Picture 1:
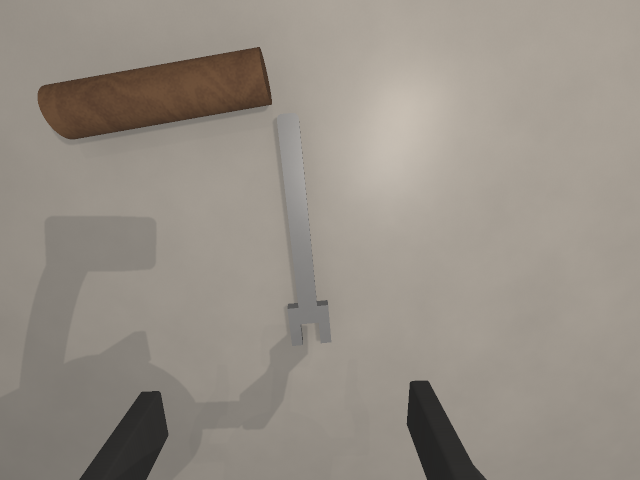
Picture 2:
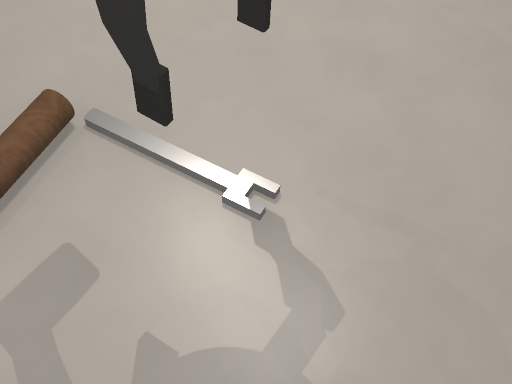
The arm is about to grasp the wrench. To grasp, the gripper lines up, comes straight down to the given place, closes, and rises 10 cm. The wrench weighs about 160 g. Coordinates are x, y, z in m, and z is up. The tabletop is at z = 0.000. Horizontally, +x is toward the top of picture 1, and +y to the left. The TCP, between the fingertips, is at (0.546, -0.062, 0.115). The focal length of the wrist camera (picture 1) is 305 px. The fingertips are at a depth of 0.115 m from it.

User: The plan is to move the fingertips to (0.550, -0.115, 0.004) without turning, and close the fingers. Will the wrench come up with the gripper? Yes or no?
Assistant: No

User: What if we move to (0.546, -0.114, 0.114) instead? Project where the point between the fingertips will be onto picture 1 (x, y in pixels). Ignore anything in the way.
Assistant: (425, 402)

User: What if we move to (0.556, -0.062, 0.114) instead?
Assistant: (287, 383)
